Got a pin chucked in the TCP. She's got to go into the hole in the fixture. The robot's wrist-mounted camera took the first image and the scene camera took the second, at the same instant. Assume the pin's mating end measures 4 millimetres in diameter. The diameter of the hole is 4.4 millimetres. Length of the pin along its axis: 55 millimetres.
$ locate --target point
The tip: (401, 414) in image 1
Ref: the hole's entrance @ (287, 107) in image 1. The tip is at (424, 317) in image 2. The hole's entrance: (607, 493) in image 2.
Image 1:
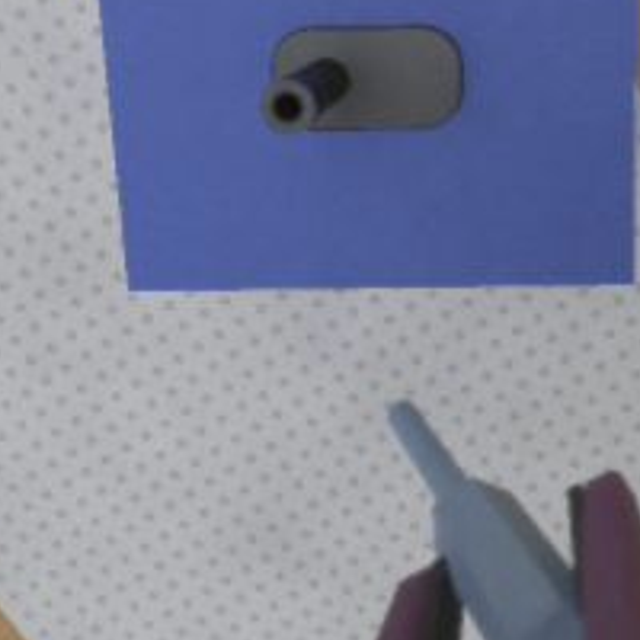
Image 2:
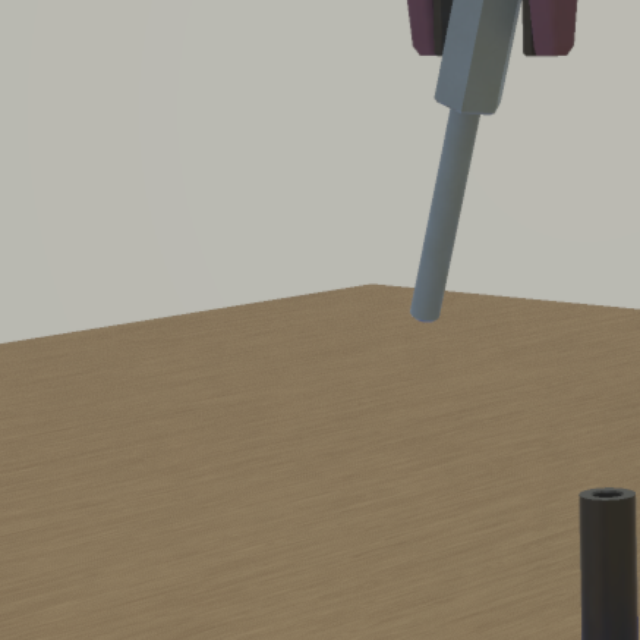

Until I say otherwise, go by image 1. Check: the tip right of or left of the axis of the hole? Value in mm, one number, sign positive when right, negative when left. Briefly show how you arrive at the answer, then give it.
Tip at (401, 414), hole at (287, 107)
Gap along the axis ≈ 31.4 mm
Pushed straight in, it lands at (425, 324)
Its miss has a component of 131.3 px right
Scale that way ≈ 6.42 px/mm
Offset = 131.3 / 6.42 = 20.5 mm
Final answer: 20.5
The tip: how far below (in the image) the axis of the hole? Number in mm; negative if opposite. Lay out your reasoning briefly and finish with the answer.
Tip at (401, 414), hole at (287, 107)
Gap along the axis ≈ 31.4 mm
Pushed straight in, it lands at (425, 324)
Its miss has a component of 216.7 px down in the image
Scale that way ≈ 6.22 px/mm
Offset = 216.7 / 6.22 = 34.8 mm
Final answer: 34.8
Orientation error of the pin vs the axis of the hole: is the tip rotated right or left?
Left
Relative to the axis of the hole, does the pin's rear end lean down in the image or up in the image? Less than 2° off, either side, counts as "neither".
Up
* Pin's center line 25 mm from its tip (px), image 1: (455, 494)
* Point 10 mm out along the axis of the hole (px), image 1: (270, 118)
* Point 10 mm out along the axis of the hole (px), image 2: (606, 426)
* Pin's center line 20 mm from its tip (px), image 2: (451, 180)
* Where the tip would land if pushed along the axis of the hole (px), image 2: (429, 550)
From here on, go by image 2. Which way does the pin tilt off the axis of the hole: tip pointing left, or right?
Left
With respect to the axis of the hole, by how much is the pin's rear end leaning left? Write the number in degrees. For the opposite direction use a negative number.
-12
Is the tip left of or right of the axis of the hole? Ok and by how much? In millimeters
25.2 mm left
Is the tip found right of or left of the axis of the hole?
Left
